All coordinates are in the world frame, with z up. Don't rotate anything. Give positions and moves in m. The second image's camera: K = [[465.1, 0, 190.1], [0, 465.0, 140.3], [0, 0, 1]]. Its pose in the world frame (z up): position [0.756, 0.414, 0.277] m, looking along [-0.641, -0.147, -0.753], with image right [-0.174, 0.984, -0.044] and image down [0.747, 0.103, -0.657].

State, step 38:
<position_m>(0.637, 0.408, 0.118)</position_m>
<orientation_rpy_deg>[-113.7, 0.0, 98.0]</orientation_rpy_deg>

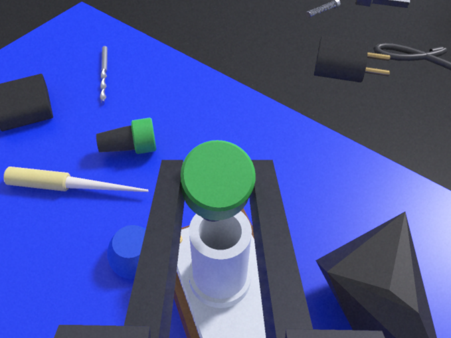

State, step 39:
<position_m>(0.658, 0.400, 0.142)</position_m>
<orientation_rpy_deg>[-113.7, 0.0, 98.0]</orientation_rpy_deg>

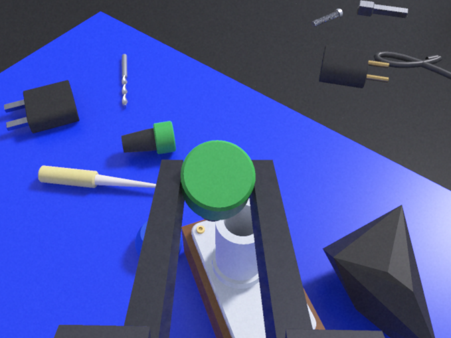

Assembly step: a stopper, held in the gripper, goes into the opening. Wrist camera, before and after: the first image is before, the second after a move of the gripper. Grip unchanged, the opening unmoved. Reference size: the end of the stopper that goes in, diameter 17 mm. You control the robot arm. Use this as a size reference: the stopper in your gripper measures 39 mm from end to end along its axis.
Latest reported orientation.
[-113.7, 0.0, 98.0]
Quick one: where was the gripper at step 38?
(0.637, 0.408, 0.118)
